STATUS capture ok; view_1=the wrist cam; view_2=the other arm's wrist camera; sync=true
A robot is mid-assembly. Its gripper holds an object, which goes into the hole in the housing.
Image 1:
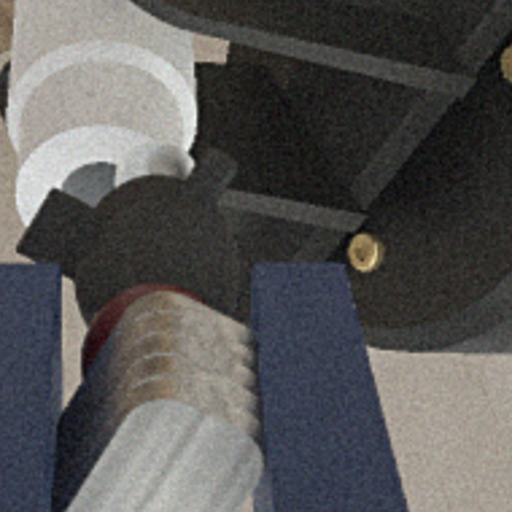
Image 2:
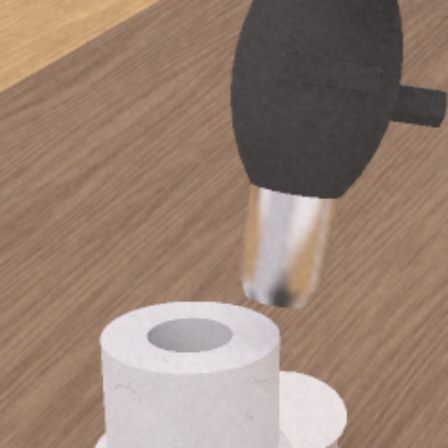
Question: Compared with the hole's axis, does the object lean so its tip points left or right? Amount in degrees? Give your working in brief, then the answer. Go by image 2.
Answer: Tip at [276, 298]
20 mm back along its center line: [312, 90]
If it were straight, that would be at [278, 91]
The difference has a component of 36.5 px right
At about 11.07 px/mm, that's 36.5 / 11.07 = 3.3 mm
Its tail end leans asin(3.3 / 20) = 9° that way, so its tip points left
So: left, 9 deg
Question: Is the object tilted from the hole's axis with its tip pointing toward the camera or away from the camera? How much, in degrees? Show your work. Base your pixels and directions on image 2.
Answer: If it were straight, the object would be seen about 68° from end-on
It's seen about 76° from end-on
Its tail end leans 76 - 68 = 8° away from the camera, so its tip points toward the camera
So: toward, 8 deg
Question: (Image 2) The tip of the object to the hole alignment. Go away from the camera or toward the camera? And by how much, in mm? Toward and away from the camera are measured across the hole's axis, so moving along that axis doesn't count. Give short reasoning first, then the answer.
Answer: Image 2: tip at [276, 298], hole at [189, 334]
Image 1: tip at [156, 169], hole at [101, 195]
Let g be the gap along the axis, d the offset away from image 2's camera, and s the offset to the right in image 2
s ≈ 8.5 mm
In image 2 it looks 3.3 mm out along the axis: 0.92 g + 0.4 d - 0.02 s = 3.3
In image 1 it looks 5.6 mm across the axis (right is positive): -0.85 d + 0.53 s = 5.6
Solving: g = 4.3 mm, d = -1.3 mm
So: away, 1.3 mm
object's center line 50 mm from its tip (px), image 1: [156, 442]
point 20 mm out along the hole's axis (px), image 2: [184, 137]
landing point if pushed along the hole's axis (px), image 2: [276, 339]
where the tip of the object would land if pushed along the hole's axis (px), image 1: [155, 144]
